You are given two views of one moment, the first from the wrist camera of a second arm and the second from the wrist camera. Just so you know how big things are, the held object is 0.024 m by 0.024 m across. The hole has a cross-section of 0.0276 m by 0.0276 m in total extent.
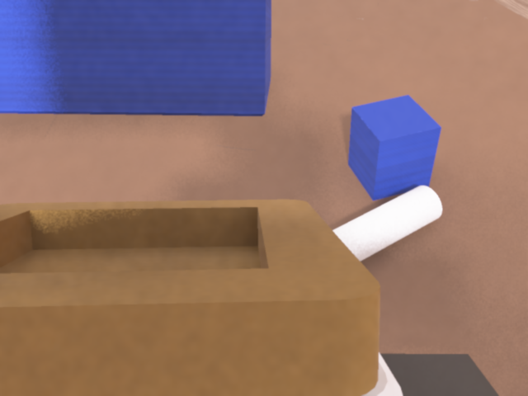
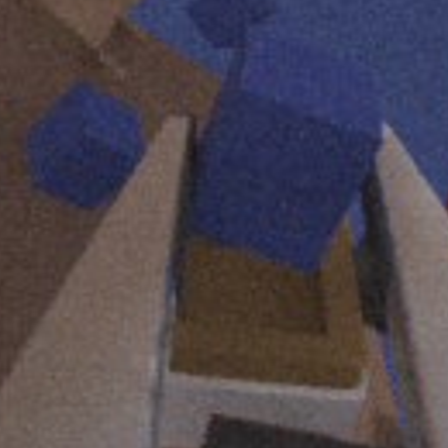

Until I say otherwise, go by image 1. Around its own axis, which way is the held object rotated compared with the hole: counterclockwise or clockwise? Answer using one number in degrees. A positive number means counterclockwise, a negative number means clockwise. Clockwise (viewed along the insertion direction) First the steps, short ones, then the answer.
Across its leading end, its midline runs from [17, 92] to [268, 94]
Matched to the hole, that would run from [13, 93] to [268, 93]
So it's rolled about 4° clockwise
So: -4
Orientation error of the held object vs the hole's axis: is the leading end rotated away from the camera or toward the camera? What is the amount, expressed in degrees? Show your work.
If it were straight, the held object would be seen about 94° from end-on
It's seen about 83° from end-on
Its rear end leans 94 - 83 = 11° toward the camera, so its leading end points away from the camera
So: away, 11 degrees
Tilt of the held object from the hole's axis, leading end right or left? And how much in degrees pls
right, 2 degrees
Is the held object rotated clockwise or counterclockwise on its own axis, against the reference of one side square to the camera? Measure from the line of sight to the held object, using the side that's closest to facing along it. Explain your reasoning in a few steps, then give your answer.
Across its leading end, its midline runs from [17, 92] to [268, 94]
Square to the camera, that would run from [4, 96] to [264, 90]
So it's rolled about 15° clockwise
So: clockwise
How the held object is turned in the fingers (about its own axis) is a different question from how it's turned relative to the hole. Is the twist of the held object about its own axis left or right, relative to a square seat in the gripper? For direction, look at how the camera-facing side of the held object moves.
left
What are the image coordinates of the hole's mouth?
[115, 231]
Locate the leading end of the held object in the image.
[141, 93]
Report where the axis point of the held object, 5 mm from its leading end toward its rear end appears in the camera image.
[137, 38]
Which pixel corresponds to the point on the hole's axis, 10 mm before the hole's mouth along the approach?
[110, 123]
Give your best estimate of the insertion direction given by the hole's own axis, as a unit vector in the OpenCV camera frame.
[0.01, 0.99, 0.13]
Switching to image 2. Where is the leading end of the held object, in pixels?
[250, 211]
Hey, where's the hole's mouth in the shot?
[249, 276]
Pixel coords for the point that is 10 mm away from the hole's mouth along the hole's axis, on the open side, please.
[258, 234]
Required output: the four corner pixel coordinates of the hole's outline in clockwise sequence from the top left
[177, 222], [317, 239], [328, 336], [171, 320]
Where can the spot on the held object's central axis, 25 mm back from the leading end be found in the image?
[304, 96]
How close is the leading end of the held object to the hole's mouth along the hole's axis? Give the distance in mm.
12.9 mm
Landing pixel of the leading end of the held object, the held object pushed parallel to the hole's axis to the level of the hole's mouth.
[239, 266]
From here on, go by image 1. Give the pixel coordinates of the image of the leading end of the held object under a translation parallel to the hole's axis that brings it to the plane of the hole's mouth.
[147, 226]
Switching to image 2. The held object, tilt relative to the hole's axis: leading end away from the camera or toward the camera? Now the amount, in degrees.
toward, 2 degrees
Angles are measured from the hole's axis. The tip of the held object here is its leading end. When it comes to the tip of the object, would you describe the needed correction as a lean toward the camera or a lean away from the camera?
Away
